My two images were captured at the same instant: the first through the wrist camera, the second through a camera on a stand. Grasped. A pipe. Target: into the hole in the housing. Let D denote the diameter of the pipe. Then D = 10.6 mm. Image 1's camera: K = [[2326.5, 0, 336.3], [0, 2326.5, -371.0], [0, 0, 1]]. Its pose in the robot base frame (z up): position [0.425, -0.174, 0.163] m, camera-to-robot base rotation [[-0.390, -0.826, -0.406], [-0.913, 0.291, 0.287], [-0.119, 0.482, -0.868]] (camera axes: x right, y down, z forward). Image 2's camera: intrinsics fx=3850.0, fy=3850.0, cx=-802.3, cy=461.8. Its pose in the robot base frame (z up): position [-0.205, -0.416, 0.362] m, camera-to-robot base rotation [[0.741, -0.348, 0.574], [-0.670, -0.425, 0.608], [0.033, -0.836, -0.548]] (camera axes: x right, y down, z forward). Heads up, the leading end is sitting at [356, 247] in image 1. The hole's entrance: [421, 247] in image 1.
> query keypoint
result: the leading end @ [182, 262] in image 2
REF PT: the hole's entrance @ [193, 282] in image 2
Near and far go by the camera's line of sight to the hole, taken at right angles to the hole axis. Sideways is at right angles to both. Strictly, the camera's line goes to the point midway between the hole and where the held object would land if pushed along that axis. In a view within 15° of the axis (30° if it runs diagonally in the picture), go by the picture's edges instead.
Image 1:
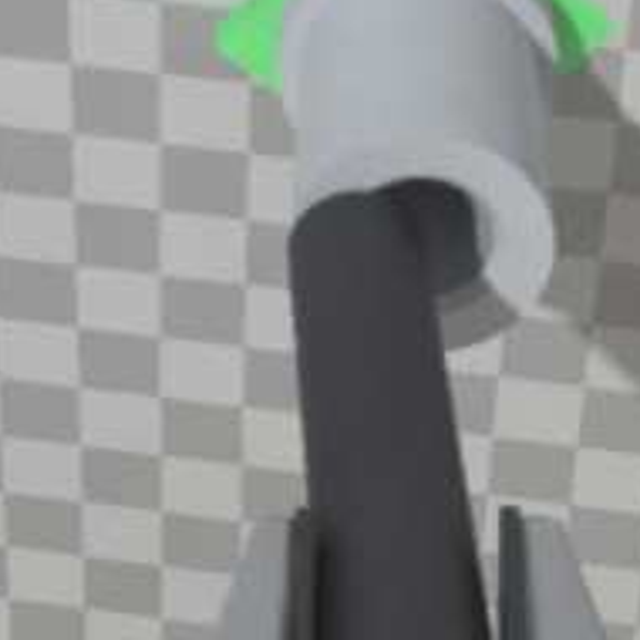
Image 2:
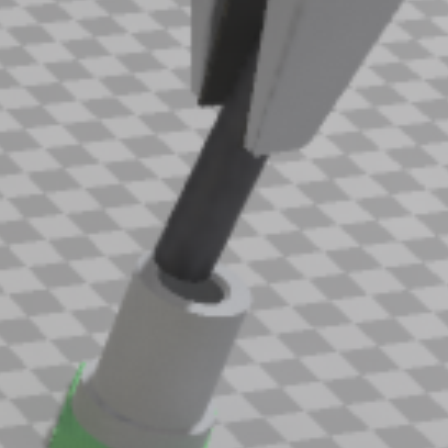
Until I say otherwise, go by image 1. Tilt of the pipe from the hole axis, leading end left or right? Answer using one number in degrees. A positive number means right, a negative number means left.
-5
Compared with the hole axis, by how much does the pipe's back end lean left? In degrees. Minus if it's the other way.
-5
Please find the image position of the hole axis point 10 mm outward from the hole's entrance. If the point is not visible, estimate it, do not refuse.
[423, 333]
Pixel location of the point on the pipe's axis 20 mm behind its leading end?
[379, 430]
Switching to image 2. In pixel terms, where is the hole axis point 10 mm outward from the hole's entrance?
[213, 234]
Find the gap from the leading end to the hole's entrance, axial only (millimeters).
1
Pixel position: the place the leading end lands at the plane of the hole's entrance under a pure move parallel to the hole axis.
[180, 265]
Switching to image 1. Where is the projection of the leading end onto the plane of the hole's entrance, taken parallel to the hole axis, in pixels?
[356, 242]
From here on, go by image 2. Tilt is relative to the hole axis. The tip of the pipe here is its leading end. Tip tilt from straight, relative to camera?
4° away from the camera.
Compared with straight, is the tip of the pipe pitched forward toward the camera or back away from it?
The tip is pitched back away from the camera.
